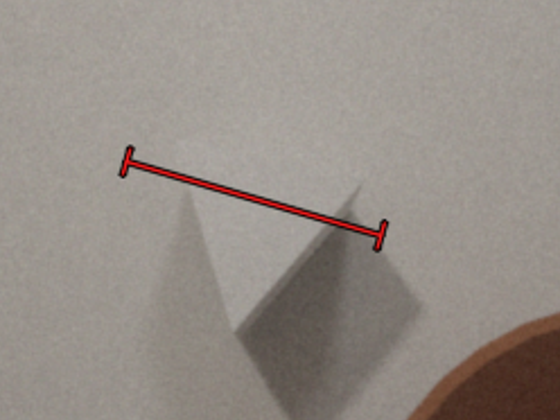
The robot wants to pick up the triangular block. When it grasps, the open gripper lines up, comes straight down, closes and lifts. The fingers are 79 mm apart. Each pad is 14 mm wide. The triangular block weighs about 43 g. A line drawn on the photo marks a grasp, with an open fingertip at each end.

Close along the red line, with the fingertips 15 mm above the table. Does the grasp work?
Yes
